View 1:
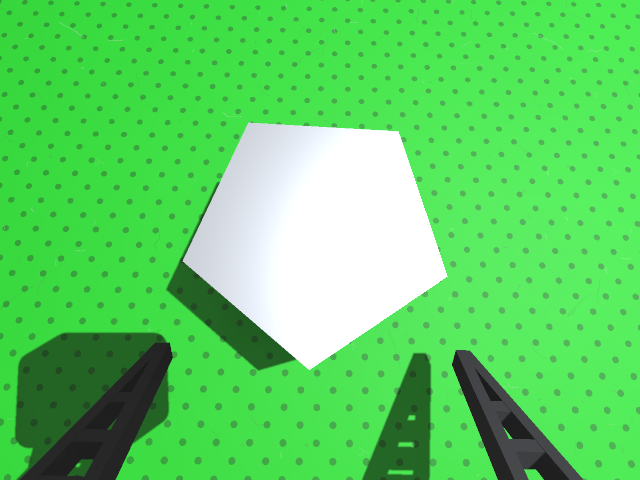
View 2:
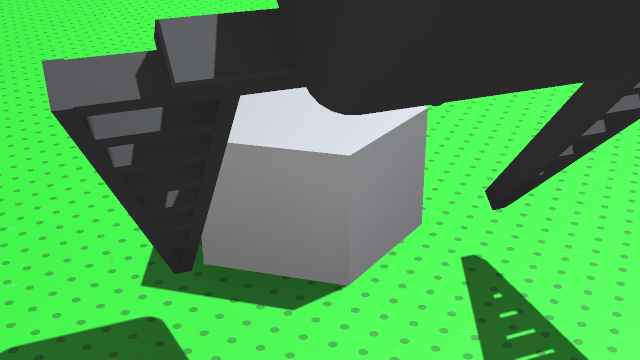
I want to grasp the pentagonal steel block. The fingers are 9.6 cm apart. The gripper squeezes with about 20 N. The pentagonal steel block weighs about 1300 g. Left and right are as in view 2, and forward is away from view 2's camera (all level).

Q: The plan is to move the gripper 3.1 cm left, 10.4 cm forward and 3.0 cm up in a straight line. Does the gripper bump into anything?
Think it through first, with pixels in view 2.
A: Path of the gripper's tip: (349, 228) to (262, 39)
Height above the table: 1.9 cm to 4.8 cm
Nothing is in the way.
Answer: No
